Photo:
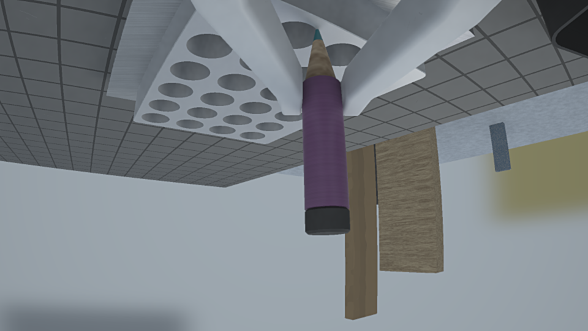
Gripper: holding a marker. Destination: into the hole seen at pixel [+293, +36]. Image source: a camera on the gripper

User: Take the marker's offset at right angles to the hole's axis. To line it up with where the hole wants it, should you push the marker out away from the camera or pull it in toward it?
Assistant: Push out

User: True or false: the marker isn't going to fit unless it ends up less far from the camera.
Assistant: False

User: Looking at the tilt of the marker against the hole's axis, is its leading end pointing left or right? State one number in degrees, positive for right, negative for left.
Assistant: -1.1

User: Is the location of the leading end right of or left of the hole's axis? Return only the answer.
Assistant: right

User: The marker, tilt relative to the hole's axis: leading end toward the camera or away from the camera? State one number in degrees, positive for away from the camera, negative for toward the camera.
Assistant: 4.1

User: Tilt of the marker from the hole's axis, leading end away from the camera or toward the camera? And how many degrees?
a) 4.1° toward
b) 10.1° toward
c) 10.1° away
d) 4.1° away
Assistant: d
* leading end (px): (317, 30)
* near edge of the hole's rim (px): (292, 21)
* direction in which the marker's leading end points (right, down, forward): [-0.02, -0.96, 0.27]
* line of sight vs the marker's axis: 50.5°
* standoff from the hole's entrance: 0.2 mm
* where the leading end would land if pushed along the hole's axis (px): (317, 29)
